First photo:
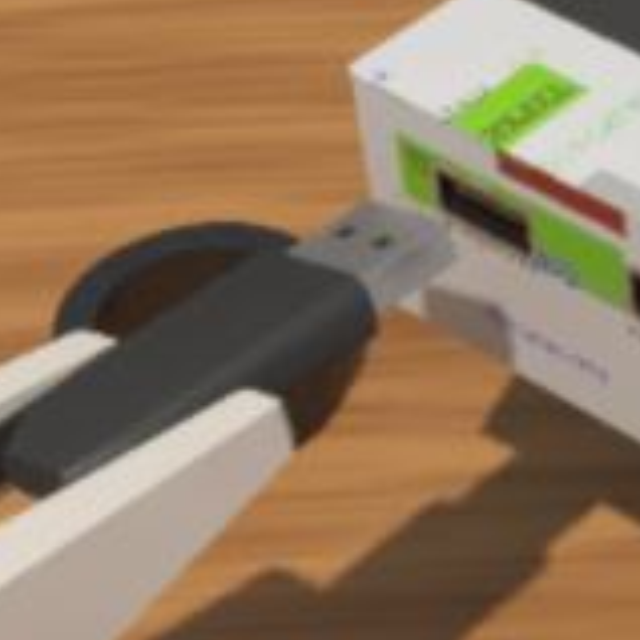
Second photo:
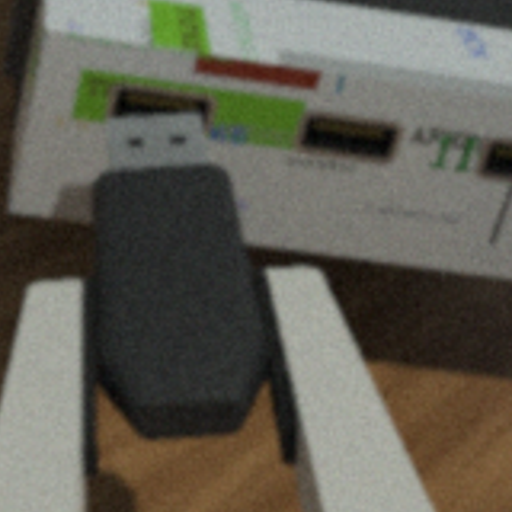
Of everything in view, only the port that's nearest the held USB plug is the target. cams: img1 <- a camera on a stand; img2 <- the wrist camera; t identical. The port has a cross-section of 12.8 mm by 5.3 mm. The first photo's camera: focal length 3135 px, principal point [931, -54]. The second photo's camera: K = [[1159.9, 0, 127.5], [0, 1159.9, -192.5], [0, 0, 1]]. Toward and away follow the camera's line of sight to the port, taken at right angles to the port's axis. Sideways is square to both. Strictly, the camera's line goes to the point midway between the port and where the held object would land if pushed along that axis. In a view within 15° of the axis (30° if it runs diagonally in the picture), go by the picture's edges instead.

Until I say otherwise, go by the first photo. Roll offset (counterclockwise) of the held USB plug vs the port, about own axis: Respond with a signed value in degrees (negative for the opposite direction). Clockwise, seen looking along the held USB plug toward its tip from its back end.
13
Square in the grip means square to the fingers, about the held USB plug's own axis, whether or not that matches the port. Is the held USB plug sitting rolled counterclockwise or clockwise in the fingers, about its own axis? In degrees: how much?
0 degrees
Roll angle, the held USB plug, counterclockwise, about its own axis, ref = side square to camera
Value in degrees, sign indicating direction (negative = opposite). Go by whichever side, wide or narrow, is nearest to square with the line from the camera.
-31
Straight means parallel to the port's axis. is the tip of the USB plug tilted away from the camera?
yes
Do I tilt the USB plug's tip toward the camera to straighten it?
Yes.
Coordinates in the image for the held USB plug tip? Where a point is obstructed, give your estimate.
[413, 228]
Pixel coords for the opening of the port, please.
[483, 212]
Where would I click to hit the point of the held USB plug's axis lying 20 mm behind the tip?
[256, 334]
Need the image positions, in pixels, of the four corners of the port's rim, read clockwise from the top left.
[434, 167], [527, 216], [532, 258], [441, 209]
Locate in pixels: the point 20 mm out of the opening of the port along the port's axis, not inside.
[332, 320]
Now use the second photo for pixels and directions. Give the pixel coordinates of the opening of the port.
[161, 110]
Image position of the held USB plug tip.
[153, 129]
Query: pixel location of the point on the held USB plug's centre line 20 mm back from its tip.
[166, 234]
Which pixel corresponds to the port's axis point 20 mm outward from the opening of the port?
[171, 210]
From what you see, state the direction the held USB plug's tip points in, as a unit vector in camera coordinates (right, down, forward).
[-0.05, -0.32, 0.94]
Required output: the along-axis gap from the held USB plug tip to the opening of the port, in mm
7.4
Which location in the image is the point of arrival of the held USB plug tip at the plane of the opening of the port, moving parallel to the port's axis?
[150, 96]
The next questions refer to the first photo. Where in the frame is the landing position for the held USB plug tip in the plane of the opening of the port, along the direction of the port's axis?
[468, 189]
